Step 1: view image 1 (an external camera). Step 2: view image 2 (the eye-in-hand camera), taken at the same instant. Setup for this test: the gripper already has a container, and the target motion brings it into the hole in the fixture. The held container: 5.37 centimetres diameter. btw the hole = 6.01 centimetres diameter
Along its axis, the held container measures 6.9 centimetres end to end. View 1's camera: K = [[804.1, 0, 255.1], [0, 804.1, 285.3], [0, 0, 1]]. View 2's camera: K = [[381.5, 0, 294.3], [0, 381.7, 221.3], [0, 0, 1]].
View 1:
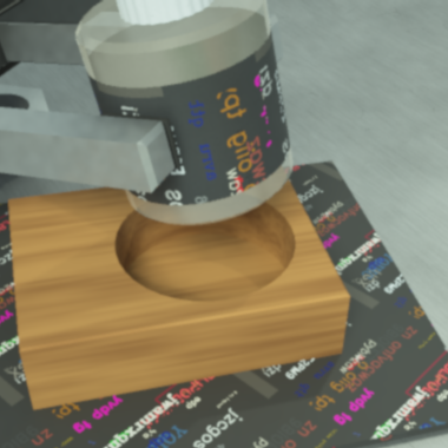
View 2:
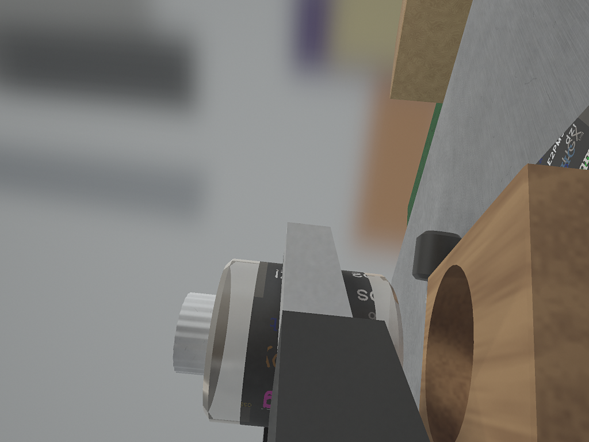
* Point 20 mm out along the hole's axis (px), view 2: [385, 340]
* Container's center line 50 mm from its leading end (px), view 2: [238, 336]
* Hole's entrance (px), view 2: [444, 351]
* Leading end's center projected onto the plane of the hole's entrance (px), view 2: [442, 363]
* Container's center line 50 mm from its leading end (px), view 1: [174, 28]
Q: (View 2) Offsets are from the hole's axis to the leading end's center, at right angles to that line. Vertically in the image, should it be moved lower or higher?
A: Higher
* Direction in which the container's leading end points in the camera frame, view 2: [0.99, 0.11, 0.04]
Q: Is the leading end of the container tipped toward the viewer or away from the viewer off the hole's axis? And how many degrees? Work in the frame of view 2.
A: Away, 11°
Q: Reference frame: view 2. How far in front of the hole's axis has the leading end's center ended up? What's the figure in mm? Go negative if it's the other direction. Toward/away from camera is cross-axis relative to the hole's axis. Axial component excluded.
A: -2.4
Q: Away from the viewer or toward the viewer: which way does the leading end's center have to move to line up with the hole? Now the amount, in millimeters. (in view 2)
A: Toward, 2.4 mm
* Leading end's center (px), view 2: [379, 350]
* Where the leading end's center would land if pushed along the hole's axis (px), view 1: [211, 232]
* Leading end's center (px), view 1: [210, 179]
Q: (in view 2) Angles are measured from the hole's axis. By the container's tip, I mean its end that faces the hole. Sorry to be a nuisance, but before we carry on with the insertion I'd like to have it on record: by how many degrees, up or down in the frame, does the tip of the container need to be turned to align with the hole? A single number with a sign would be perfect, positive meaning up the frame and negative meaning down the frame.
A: -5°
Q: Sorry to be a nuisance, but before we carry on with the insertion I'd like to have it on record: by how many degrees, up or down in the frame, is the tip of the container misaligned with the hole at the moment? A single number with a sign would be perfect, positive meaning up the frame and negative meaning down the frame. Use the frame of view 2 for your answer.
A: +5°
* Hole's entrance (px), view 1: [205, 239]
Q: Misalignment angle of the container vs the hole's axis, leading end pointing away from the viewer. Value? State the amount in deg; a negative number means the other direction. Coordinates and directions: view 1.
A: -4
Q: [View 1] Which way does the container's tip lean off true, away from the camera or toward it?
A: Toward
